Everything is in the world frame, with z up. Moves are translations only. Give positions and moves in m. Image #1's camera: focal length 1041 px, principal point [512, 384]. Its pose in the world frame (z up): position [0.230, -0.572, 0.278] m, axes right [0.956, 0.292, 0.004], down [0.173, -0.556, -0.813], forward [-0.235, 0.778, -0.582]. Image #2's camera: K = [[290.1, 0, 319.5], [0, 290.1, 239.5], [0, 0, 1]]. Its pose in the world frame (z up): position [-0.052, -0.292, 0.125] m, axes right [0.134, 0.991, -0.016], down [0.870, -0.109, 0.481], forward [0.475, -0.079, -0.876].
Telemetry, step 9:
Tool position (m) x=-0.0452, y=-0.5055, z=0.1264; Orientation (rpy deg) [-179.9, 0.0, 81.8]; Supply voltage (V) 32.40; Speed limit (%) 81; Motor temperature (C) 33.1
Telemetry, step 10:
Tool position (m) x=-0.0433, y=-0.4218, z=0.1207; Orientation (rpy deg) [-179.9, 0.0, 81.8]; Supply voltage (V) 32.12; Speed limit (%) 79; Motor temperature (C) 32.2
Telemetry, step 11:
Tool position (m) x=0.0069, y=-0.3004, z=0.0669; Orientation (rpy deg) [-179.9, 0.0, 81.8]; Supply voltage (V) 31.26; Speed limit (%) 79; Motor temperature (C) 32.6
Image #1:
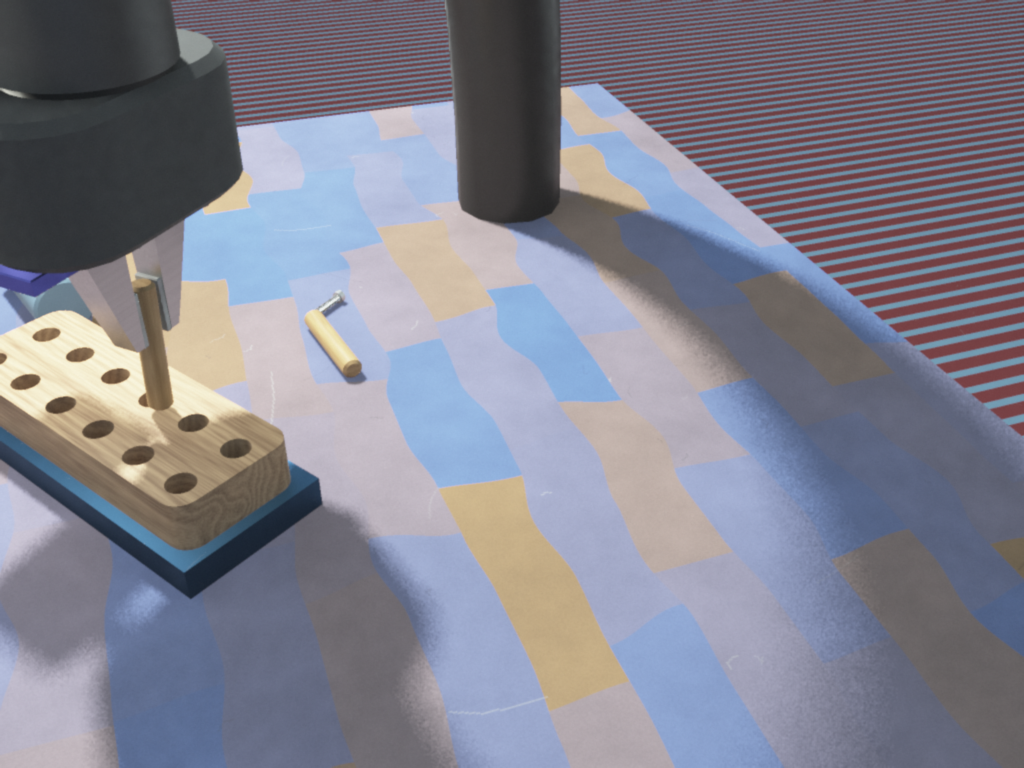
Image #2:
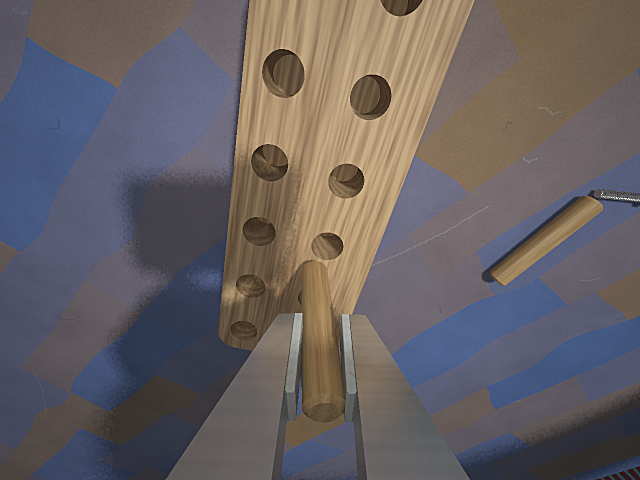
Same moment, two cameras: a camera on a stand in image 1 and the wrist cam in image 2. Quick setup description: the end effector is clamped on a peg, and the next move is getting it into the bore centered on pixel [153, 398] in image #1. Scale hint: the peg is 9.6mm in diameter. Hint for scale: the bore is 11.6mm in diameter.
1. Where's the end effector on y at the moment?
-0.3004 m

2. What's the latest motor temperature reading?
32.6 C

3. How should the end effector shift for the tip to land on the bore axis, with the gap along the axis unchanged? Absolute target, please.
x=-0.0009, y=-0.2945, z=0.0669
